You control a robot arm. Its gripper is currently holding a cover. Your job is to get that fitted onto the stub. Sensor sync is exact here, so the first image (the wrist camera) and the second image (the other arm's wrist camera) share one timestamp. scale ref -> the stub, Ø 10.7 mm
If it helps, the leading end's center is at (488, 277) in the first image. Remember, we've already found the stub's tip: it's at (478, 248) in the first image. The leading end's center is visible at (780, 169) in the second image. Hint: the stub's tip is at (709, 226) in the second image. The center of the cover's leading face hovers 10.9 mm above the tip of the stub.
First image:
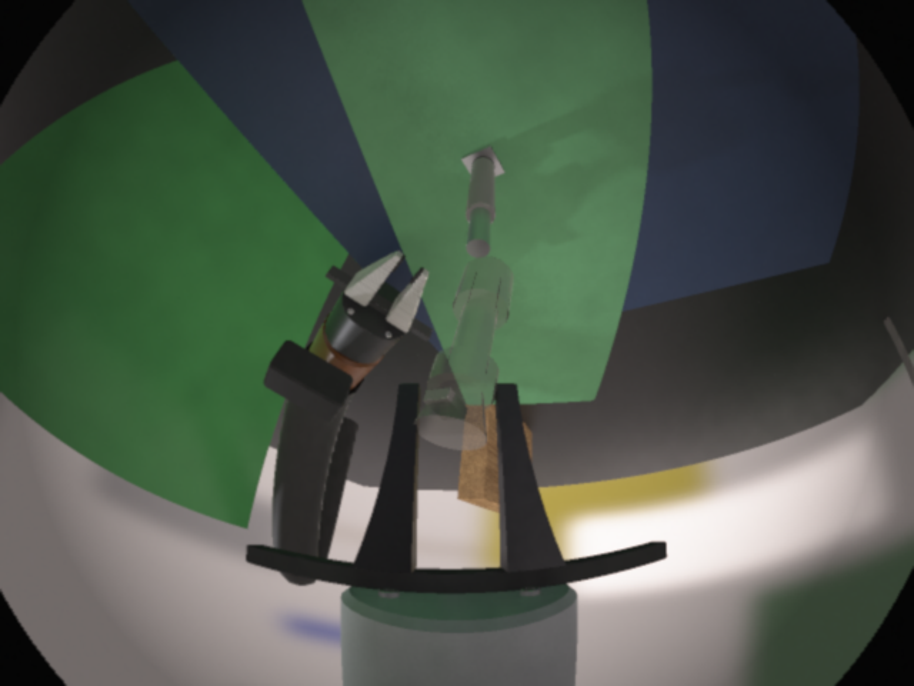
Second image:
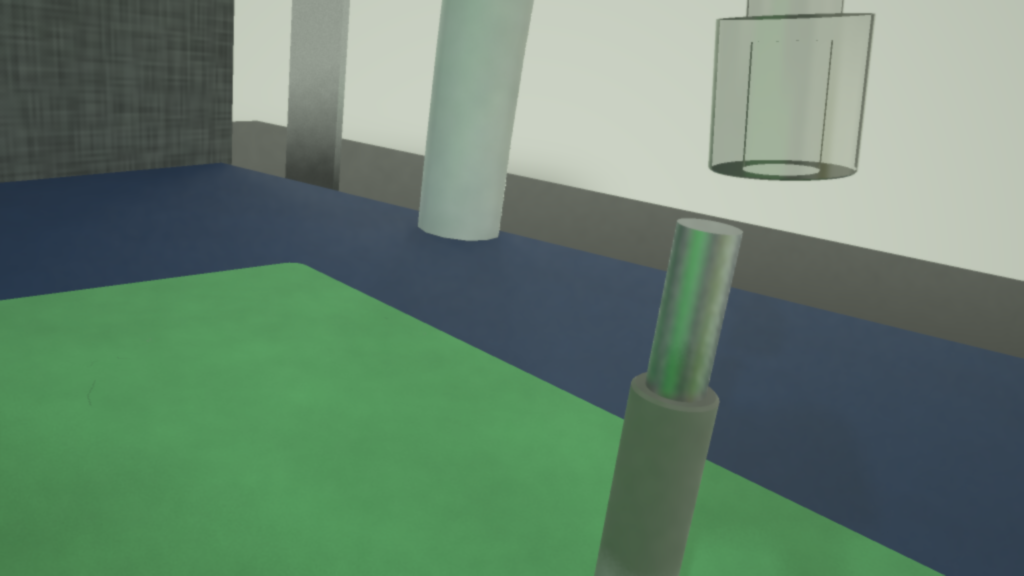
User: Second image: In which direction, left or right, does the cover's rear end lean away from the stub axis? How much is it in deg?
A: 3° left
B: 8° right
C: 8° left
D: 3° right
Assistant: C
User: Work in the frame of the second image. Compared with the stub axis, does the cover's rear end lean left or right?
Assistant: Left
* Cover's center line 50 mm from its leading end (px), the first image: (466, 366)
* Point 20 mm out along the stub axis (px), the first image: (476, 278)
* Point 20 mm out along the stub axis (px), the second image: (736, 102)
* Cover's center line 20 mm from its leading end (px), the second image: (791, 35)
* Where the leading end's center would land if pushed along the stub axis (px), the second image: (764, 236)
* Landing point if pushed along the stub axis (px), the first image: (488, 261)
